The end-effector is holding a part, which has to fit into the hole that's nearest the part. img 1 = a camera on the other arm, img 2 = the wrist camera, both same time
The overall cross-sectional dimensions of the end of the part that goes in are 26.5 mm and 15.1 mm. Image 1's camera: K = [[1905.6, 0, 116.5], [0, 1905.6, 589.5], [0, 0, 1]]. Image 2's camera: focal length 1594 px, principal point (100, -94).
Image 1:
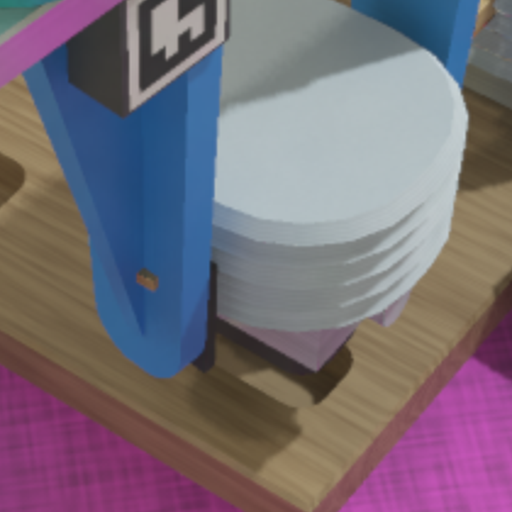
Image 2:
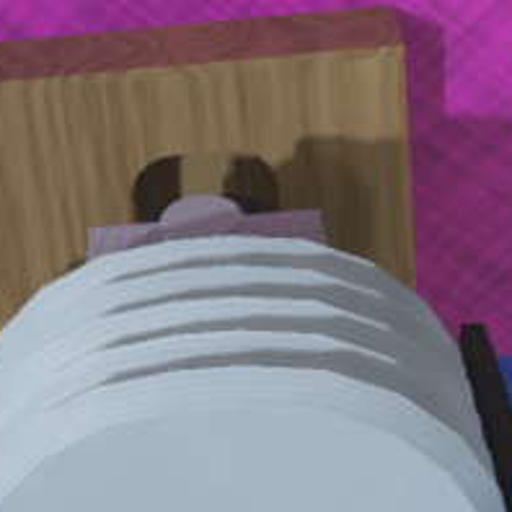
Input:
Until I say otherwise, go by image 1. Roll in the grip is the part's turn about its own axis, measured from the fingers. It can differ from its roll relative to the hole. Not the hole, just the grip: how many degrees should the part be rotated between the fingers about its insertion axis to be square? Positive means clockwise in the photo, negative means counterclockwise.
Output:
6.4°

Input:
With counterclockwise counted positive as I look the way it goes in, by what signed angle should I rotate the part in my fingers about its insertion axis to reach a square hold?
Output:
-6.4°
